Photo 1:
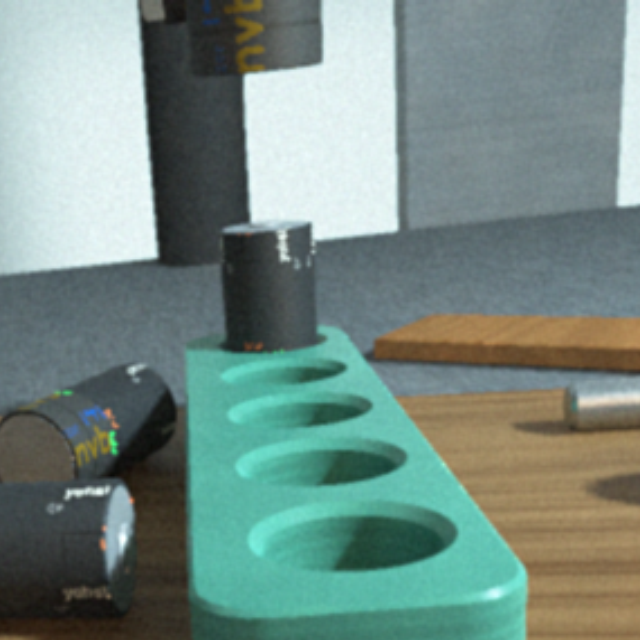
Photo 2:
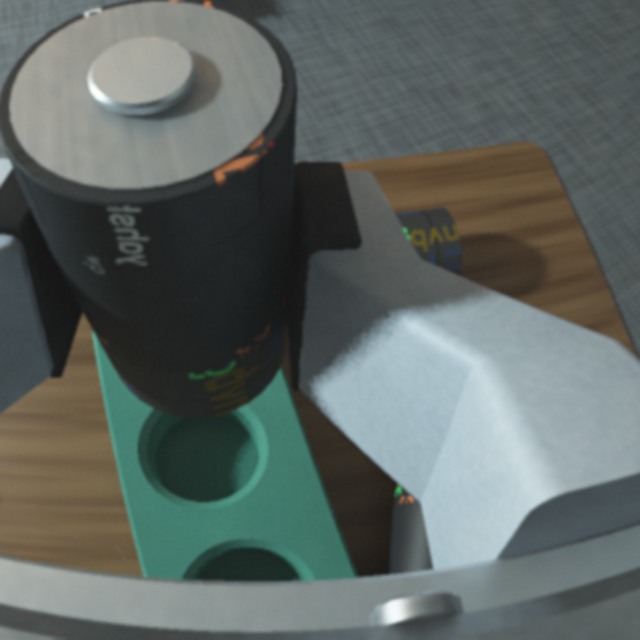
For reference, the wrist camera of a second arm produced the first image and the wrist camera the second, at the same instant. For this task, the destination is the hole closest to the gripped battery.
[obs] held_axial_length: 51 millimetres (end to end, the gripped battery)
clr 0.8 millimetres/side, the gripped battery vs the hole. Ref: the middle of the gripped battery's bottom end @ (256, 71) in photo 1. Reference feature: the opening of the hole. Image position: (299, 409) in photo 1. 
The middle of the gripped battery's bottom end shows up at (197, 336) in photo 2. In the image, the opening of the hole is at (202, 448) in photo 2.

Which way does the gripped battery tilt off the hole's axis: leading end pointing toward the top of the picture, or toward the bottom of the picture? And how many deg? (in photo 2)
Down, 3°

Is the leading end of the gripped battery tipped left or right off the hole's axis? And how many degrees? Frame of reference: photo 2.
Right, 1°

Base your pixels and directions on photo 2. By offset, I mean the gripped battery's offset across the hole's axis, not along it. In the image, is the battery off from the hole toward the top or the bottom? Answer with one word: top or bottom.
top

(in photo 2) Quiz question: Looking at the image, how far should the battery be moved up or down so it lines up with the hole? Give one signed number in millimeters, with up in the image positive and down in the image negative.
-4.0 mm
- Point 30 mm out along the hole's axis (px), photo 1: (292, 270)
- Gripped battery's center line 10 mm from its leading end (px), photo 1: (254, 15)
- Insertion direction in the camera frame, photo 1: [0.10, 0.93, 0.35]
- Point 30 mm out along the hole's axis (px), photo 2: (190, 421)
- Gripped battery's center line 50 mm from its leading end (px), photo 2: (143, 79)
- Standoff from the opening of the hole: 69.4 mm
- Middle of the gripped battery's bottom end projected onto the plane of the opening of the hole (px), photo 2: (220, 433)
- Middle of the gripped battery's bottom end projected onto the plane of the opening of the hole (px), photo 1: (276, 414)
